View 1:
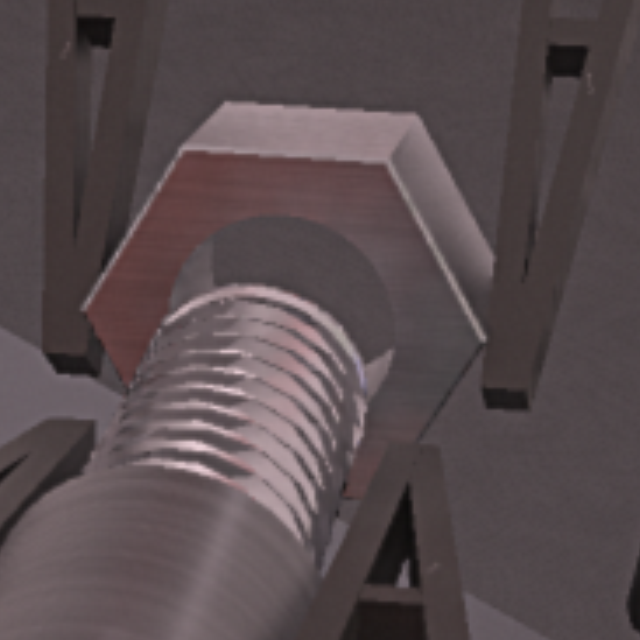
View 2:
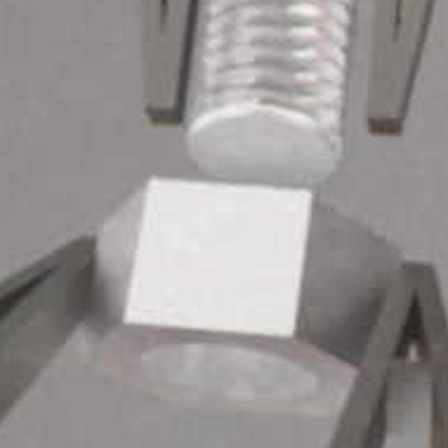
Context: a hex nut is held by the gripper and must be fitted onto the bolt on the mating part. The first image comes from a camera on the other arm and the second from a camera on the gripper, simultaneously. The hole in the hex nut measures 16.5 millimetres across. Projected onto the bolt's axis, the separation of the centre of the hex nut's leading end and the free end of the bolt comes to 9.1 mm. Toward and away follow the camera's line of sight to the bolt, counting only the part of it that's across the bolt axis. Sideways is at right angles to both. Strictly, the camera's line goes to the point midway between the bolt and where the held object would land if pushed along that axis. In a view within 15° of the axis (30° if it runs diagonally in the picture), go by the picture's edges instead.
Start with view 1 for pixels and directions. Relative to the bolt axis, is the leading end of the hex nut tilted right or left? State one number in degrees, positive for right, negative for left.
-4

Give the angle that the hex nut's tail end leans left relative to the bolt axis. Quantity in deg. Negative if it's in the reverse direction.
-4

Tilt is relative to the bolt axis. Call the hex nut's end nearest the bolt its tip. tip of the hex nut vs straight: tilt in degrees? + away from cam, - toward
-7°

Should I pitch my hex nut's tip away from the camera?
Yes.
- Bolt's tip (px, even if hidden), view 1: [257, 384]
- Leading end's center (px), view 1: [281, 326]
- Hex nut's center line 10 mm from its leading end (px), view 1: [308, 285]
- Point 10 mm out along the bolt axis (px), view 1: [283, 320]
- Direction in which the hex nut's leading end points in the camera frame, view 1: [-0.14, 0.20, -0.97]
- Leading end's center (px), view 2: [250, 234]
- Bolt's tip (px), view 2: [262, 154]
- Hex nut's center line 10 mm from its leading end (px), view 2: [235, 334]
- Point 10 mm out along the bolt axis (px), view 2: [248, 243]
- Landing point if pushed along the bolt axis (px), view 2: [262, 154]
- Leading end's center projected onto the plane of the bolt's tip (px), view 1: [257, 384]
